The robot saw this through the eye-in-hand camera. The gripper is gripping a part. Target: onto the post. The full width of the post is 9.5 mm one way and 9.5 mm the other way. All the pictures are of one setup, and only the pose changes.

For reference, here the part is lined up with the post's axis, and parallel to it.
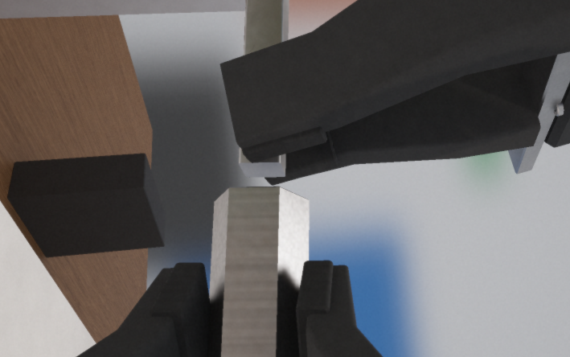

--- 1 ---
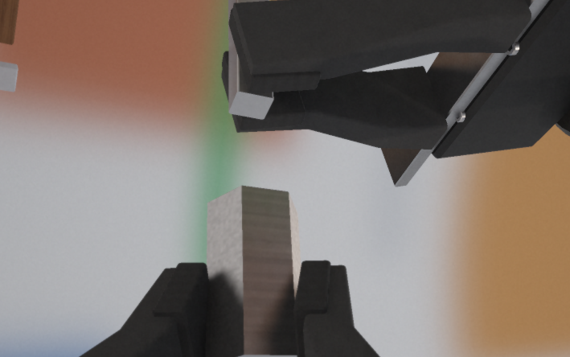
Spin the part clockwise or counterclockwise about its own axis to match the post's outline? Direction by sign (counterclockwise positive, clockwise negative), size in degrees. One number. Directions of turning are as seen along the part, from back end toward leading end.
0

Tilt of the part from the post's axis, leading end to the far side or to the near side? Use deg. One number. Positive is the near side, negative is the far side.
0

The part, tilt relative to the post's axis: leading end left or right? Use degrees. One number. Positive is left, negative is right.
0

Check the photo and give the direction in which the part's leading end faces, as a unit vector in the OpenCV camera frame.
[-0.11, -0.89, 0.43]

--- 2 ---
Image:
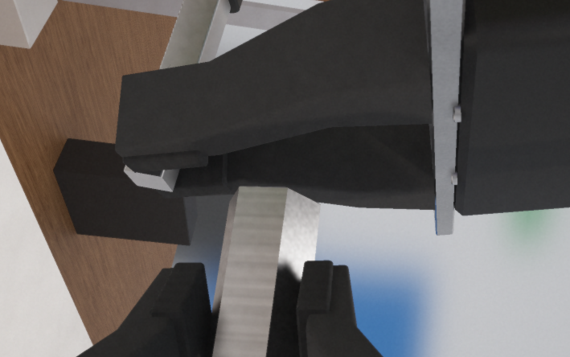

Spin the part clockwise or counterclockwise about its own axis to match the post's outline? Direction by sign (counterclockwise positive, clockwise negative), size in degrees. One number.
-7

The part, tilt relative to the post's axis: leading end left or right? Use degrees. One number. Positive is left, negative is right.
6

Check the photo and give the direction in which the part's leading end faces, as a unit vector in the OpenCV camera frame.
[0.08, -0.95, 0.32]

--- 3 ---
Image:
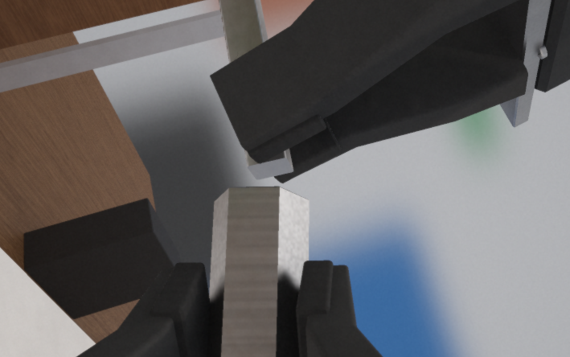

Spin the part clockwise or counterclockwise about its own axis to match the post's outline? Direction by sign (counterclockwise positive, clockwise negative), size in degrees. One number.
4

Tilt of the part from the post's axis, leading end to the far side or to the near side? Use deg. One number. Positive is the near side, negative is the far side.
2

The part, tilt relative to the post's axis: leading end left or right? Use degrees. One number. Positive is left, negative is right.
-11

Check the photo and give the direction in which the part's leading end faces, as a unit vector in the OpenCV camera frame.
[-0.02, -0.96, 0.27]

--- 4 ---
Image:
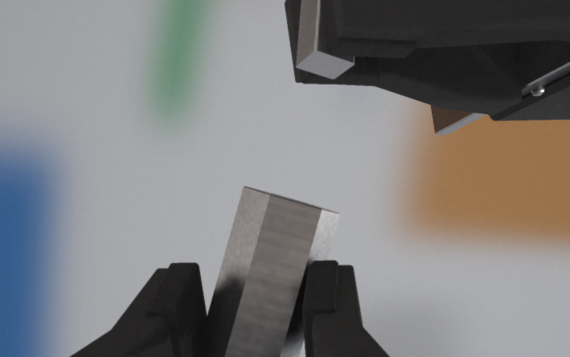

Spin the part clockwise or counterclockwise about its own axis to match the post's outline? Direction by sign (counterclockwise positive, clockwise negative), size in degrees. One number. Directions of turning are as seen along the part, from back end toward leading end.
-18

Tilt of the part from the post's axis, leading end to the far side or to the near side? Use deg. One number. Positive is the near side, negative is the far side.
15

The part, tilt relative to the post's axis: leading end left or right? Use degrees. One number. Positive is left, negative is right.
-12

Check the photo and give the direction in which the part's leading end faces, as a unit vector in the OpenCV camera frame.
[0.28, -0.96, -0.02]

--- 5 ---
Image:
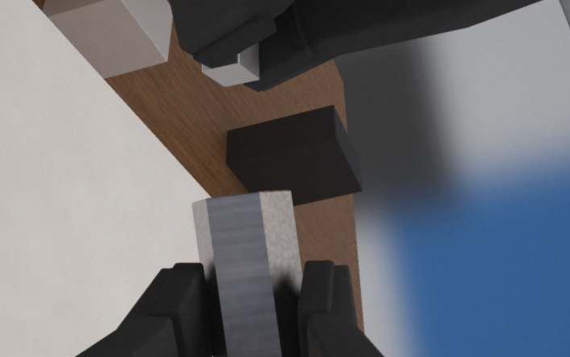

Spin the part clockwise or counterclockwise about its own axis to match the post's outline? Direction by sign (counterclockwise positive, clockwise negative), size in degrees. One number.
20

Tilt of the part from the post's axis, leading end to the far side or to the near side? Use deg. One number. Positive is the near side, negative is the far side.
10

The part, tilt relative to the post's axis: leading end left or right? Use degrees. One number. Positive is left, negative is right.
7

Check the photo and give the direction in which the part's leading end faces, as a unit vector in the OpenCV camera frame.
[-0.13, -0.99, -0.02]

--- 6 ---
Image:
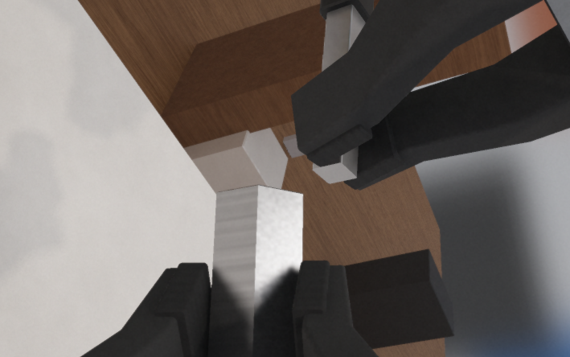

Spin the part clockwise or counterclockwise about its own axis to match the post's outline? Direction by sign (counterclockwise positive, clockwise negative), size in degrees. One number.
3

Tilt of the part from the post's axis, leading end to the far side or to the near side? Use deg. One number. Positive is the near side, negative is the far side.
8

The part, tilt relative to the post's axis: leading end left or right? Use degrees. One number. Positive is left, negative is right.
5

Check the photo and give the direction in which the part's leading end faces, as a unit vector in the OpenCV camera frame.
[-0.02, -0.96, 0.27]

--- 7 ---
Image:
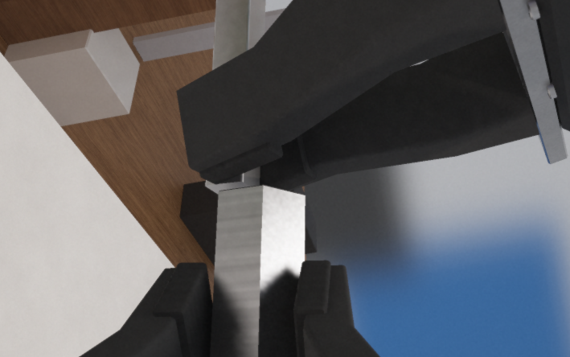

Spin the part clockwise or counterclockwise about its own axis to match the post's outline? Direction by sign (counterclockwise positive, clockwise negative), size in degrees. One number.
-4

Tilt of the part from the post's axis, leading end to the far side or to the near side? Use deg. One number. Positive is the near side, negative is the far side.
0

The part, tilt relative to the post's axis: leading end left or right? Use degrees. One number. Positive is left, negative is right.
0

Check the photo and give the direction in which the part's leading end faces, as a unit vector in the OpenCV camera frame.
[-0.02, -0.96, 0.27]
